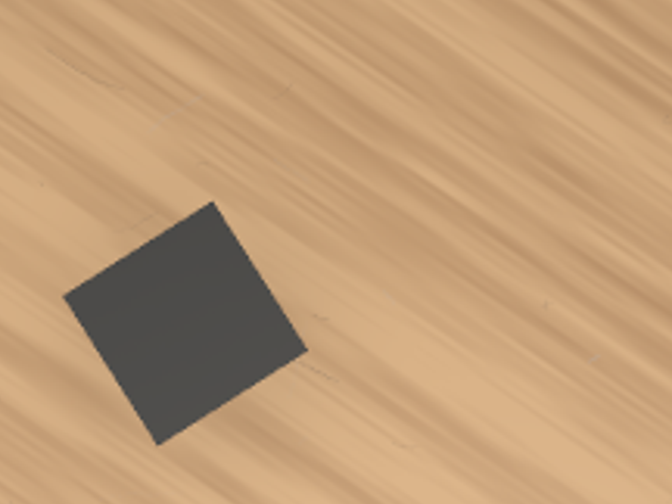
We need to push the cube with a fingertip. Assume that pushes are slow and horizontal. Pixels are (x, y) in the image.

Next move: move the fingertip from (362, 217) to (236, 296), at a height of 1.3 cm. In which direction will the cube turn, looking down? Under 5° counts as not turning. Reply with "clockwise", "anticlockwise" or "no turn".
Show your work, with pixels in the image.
In the image, it goes mostly left.
The center of mass is at (188, 328).
The push's line passes through the center of mass.
Pushing left, through the center of mass, slides it with almost no turn.
Answer: no turn
